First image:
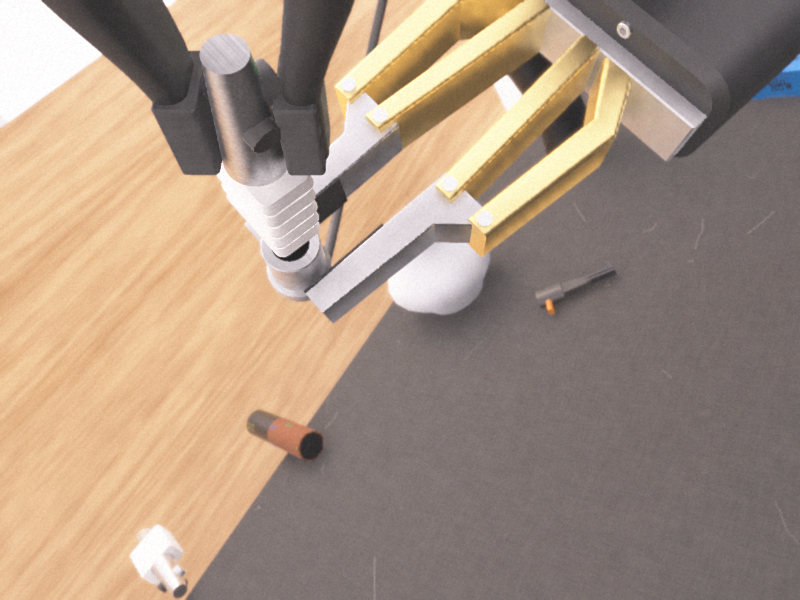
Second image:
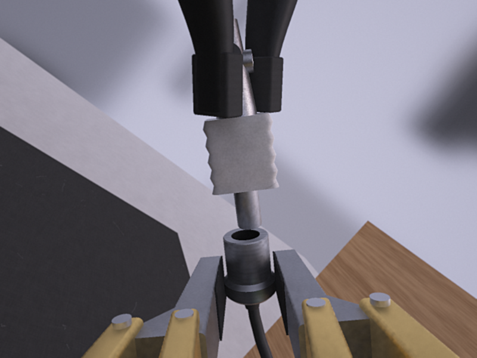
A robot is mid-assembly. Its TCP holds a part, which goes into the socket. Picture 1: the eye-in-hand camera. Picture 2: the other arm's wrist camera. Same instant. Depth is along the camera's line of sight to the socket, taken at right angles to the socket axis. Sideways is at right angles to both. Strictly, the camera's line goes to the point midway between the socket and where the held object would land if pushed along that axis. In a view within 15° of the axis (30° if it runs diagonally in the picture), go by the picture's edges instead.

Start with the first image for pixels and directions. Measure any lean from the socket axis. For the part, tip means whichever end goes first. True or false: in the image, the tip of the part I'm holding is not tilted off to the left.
False
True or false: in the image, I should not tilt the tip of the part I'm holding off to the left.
True
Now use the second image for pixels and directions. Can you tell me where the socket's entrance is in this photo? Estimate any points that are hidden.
(245, 234)
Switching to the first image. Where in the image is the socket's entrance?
(290, 243)
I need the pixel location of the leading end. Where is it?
(281, 236)
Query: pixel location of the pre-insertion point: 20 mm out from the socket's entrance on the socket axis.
(277, 211)
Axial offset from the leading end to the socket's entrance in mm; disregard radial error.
3.3 mm
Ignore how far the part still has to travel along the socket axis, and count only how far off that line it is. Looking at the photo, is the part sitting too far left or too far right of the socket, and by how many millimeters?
Too far left, 1.5 mm
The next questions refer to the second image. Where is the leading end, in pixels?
(249, 225)
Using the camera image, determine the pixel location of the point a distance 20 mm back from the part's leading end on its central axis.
(243, 173)
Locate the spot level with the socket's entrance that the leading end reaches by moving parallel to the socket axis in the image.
(250, 233)
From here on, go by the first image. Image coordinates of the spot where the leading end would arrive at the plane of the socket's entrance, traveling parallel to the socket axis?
(283, 241)
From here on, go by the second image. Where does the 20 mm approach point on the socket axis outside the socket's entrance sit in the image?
(240, 183)
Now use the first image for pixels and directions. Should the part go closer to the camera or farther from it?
Closer
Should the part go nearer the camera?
Yes
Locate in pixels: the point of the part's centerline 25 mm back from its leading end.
(267, 192)
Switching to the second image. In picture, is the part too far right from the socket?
Yes
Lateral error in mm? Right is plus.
2.0 mm
